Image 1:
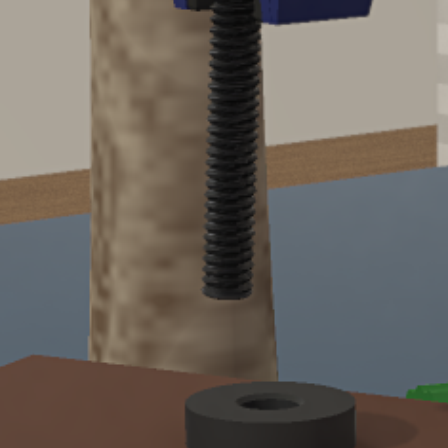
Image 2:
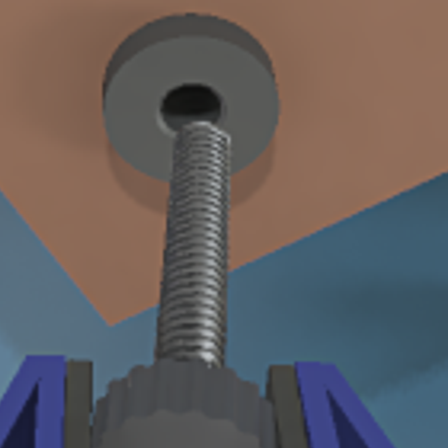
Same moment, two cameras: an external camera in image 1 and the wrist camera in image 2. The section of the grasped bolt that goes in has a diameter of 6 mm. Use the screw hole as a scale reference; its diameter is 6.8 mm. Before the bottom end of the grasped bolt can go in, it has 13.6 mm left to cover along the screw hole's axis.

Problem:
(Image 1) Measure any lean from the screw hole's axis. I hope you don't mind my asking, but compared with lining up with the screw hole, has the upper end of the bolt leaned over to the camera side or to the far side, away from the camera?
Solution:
Camera side
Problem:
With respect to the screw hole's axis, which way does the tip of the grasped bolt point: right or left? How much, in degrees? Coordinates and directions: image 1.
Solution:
left, 2.8 degrees
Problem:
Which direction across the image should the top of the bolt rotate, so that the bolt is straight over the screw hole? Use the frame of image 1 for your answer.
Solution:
Left
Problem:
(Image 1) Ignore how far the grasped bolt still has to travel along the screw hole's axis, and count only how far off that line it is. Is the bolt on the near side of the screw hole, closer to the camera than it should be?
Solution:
Yes
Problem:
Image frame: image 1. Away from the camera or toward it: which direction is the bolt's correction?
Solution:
Away from the camera.
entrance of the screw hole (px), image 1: (269, 401)
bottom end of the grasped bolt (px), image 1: (227, 293)
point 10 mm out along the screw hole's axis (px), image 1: (268, 318)
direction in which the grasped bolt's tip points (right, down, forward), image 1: [0.03, 0.95, 0.32]
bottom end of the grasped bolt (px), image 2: (202, 143)
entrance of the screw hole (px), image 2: (191, 112)
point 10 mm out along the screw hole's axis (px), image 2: (196, 165)
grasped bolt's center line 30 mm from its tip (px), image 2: (190, 352)
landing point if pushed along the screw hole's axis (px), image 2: (195, 72)
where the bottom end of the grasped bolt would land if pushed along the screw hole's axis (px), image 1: (229, 406)
